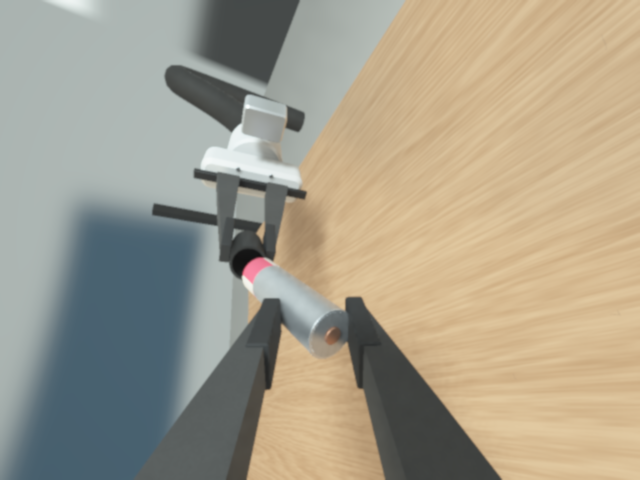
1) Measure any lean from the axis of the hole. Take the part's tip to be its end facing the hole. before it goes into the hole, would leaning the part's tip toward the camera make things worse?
yes

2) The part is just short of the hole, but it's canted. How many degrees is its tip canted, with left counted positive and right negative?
+19°

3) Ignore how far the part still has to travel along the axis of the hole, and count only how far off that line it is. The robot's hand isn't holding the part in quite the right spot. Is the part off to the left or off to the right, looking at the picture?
It's off to the right.

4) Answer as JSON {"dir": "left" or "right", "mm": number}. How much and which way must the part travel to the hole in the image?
{"dir": "left", "mm": 6.1}

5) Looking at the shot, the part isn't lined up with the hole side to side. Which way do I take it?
Left
